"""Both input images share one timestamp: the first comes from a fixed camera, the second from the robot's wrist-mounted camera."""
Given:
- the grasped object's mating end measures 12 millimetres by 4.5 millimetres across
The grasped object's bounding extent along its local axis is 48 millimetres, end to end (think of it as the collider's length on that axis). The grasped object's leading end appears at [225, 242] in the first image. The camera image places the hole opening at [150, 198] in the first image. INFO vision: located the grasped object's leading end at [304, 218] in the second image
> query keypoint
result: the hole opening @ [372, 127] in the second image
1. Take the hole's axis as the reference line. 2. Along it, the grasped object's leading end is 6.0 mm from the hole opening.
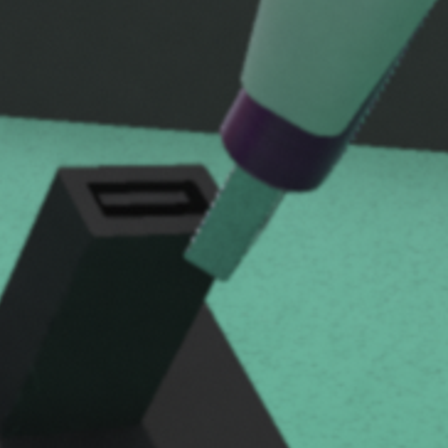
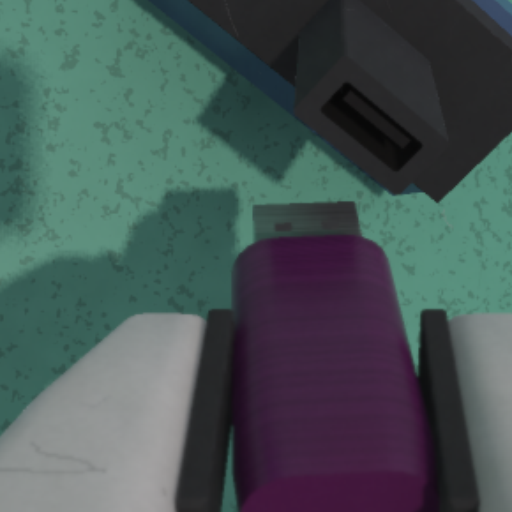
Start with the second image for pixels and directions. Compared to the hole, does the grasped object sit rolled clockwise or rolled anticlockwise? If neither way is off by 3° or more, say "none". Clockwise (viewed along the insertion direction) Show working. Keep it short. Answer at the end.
Across its leading end, its midline runs from [252, 220] to [354, 216]
Matched to the hole, that would run from [264, 190] to [342, 246]
So it's rolled about 41° anticlockwise
Answer: anticlockwise
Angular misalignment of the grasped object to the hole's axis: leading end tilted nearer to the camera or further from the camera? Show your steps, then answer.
If it were straight, the grasped object would be seen about 28° from end-on
It's seen about 30° from end-on
Its tail end leans 30 - 28 = 2° further from the camera, so its leading end points nearer to the camera
Answer: nearer
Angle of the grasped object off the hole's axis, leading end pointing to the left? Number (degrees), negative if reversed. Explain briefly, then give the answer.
Leading end at [304, 218]
30 mm back along its center line: [323, 375]
If it were straight, that would be at [298, 368]
The difference has a component of 25.1 px to the right
At about 10.68 px/mm, that's 25.1 / 10.68 = 2.4 mm
Its tail end leans asin(2.4 / 30) = 5° that way, so its leading end points to the left
Answer: +5
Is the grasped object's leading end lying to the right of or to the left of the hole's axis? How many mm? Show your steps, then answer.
Leading end at [304, 218], hole at [372, 127]
Gap along the axis ≈ 6.0 mm
Pushed straight in, it lands at [304, 195]
Its miss has a component of 68.4 px to the left
Scale that way ≈ 8.32 px/mm
Offset = 68.4 / 8.32 = 8.2 mm
Answer: left, 8.2 mm
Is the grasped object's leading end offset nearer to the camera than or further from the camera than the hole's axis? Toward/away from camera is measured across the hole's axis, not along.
further
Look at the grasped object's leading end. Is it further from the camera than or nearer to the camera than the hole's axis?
further
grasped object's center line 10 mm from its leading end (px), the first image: [273, 159]
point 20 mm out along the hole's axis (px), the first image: [228, 38]
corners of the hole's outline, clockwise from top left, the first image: [84, 182], [194, 180], [215, 214], [104, 218]
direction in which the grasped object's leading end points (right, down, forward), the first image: [-0.41, 0.75, 0.52]
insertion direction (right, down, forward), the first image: [-0.36, 0.73, 0.58]
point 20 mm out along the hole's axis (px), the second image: [379, 204]
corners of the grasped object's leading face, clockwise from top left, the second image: [252, 203], [355, 200], [354, 233], [253, 237]
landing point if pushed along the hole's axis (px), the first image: [200, 289]
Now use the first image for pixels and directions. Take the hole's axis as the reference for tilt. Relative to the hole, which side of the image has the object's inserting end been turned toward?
Left
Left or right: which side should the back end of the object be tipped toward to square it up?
Left
